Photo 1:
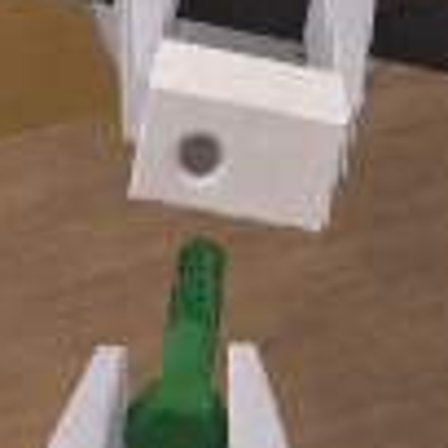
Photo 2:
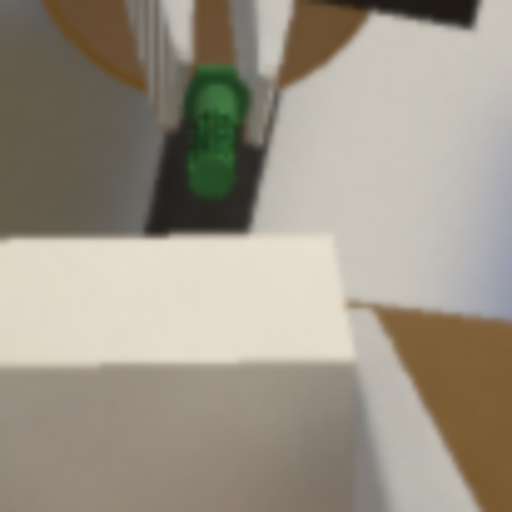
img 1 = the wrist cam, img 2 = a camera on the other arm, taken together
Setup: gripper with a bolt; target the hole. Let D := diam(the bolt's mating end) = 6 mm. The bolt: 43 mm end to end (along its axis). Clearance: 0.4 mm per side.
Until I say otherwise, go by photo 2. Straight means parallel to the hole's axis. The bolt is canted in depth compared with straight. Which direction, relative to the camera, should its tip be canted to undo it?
Away from the camera

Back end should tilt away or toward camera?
toward

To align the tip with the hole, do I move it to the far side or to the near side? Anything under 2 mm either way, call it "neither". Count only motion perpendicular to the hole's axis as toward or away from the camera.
neither

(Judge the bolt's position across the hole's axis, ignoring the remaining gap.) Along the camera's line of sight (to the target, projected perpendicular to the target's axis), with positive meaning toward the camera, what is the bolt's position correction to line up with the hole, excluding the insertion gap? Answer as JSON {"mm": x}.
{"mm": -2}

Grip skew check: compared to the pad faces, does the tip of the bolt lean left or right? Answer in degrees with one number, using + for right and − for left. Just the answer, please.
-2

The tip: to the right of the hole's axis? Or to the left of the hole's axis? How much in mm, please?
left, 2 mm

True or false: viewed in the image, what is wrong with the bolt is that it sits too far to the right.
False

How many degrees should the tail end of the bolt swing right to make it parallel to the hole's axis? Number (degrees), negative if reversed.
-1
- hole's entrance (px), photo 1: (199, 158)
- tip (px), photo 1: (202, 258)
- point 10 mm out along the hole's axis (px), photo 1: (196, 180)
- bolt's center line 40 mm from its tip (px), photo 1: (176, 435)
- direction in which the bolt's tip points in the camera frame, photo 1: [-0.01, -0.36, 0.93]
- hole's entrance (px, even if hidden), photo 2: (229, 334)
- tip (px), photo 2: (211, 176)
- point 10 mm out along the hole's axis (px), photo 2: (228, 292)
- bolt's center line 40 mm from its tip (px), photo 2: (216, 98)
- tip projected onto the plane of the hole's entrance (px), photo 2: (210, 320)
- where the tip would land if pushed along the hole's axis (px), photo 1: (212, 151)

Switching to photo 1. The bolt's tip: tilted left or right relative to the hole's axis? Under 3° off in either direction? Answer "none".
none
